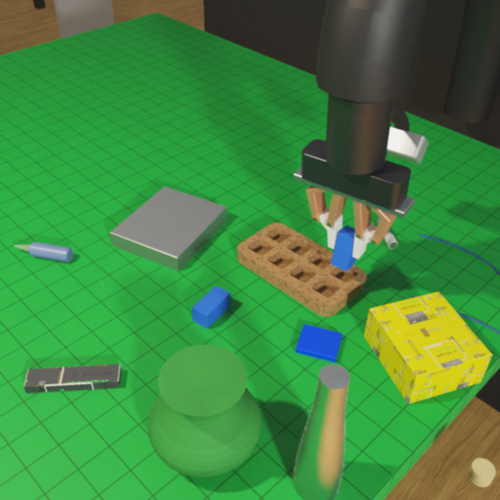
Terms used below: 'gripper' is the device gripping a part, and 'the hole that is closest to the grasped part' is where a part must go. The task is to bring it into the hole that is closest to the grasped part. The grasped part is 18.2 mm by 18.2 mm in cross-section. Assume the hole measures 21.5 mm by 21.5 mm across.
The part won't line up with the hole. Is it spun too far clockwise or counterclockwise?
It's spun 9° too far counterclockwise.
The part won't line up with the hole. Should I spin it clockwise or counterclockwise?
Spin it 9° clockwise.
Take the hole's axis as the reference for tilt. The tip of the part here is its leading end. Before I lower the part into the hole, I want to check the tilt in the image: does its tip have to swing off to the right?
Yes
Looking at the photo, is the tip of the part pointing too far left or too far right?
It's pointing too far left.
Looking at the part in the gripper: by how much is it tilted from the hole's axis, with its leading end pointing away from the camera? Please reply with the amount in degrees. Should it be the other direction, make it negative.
-6
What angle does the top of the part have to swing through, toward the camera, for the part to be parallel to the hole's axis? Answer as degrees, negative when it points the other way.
6
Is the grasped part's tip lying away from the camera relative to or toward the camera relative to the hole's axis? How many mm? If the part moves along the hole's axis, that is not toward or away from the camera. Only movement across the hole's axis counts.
Toward, 8.8 mm
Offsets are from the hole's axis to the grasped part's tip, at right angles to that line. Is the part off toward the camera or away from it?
toward
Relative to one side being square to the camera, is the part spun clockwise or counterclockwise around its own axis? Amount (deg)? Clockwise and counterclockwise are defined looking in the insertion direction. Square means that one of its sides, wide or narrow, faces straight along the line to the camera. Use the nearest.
Clockwise, 19°
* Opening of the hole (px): [344, 273]
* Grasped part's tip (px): [342, 263]
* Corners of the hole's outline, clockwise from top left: [328, 273], [341, 263], [359, 273], [346, 283]
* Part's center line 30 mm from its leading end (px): [349, 237]
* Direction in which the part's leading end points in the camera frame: [-0.11, 0.82, 0.57]
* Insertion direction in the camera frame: [-0.02, 0.78, 0.63]
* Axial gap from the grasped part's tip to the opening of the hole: 19.7 mm
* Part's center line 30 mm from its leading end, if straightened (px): [346, 239]
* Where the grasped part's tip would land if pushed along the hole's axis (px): [340, 278]
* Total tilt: 7°
